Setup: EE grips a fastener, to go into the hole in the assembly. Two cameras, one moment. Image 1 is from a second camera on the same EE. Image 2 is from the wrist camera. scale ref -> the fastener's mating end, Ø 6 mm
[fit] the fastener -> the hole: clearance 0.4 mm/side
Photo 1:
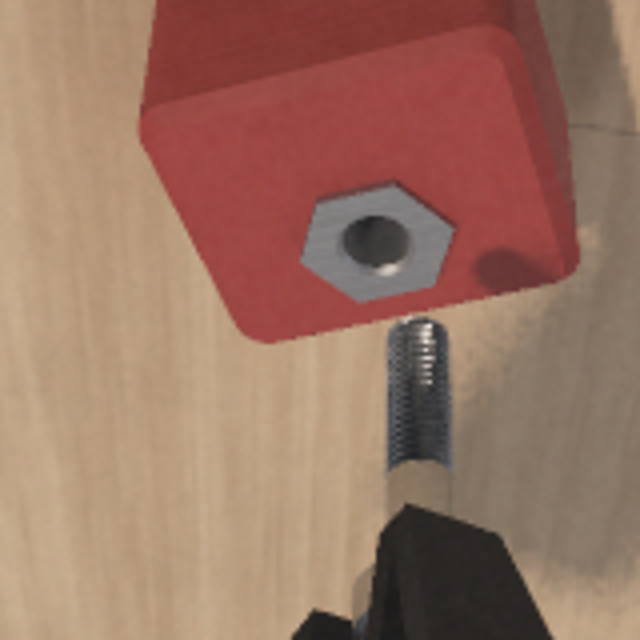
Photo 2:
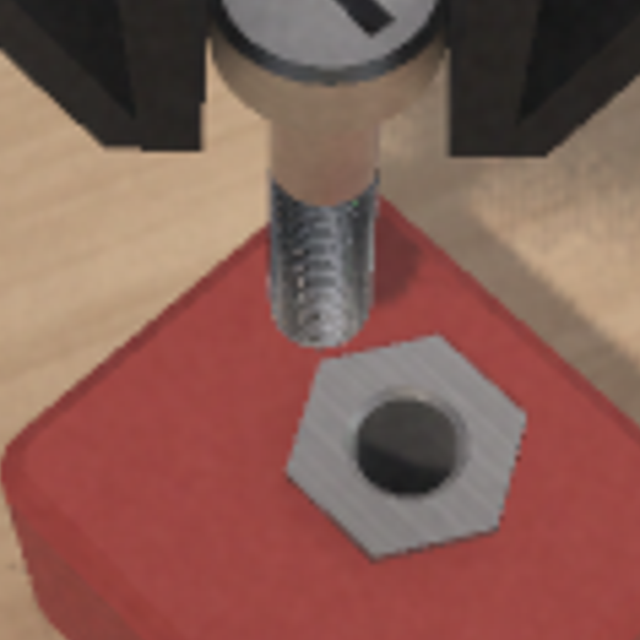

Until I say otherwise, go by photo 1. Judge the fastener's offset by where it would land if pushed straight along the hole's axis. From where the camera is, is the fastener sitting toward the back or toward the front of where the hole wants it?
front
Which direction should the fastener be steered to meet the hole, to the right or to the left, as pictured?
It should be steered to the left.
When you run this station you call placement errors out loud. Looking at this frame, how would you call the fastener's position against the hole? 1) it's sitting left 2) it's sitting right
2
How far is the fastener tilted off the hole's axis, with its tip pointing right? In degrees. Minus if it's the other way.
0
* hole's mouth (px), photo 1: x=376, y=246
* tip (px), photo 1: x=417, y=336
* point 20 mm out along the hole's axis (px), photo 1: x=375, y=392
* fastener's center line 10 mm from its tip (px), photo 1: x=418, y=417
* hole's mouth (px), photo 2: x=407, y=443
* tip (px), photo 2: x=319, y=305
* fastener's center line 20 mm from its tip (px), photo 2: x=324, y=130
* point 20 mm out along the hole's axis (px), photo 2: x=420, y=306
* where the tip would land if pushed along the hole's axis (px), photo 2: x=317, y=422
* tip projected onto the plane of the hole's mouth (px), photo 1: x=416, y=212
